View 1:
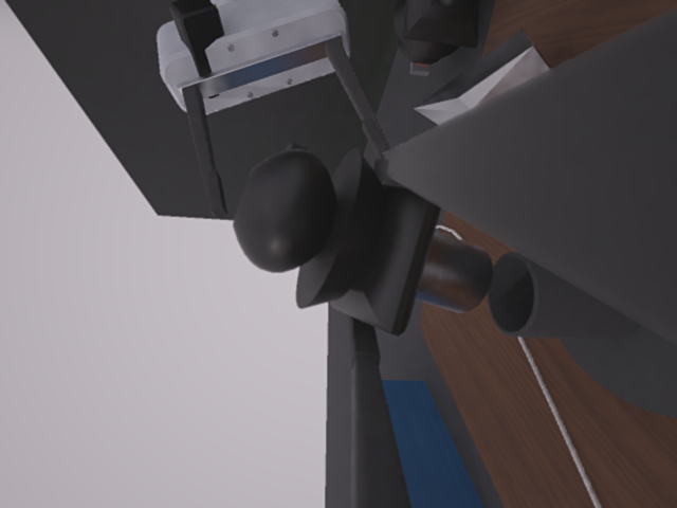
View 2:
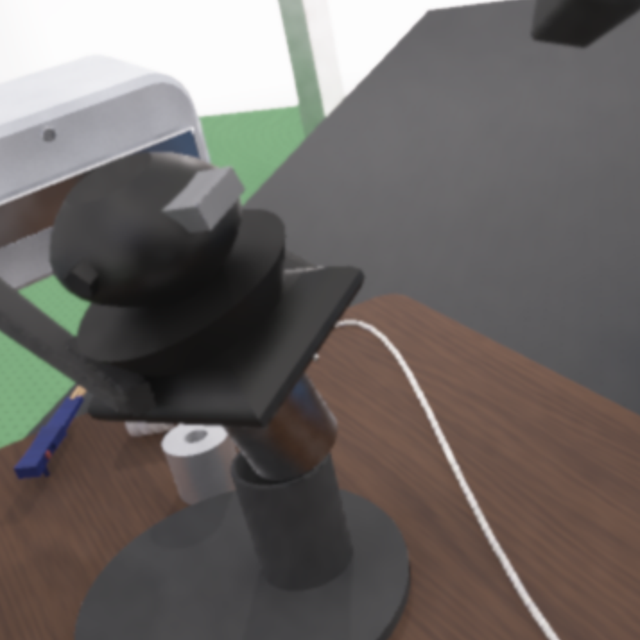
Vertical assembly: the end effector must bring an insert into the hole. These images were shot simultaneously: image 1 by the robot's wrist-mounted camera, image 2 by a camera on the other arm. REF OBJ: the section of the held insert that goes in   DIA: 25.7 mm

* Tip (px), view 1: (469, 280)
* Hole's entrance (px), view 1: (509, 293)
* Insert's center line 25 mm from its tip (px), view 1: (411, 259)
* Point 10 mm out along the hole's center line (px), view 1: (481, 292)
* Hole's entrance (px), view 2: (279, 457)
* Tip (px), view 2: (297, 446)
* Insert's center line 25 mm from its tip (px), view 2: (251, 381)
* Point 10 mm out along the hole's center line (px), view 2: (271, 428)
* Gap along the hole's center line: 9 mm
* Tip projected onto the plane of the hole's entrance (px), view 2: (303, 472)
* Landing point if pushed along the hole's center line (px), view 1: (491, 281)
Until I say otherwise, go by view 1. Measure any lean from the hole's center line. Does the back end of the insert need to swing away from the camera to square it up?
Yes
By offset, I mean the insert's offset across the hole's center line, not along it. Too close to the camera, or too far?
Too far.
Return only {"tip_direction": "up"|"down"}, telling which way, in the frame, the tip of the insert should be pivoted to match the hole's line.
{"tip_direction": "up"}
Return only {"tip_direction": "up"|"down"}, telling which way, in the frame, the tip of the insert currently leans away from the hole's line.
{"tip_direction": "down"}
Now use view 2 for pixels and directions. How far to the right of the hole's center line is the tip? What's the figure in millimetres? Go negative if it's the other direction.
5
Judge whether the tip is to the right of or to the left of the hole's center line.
Right
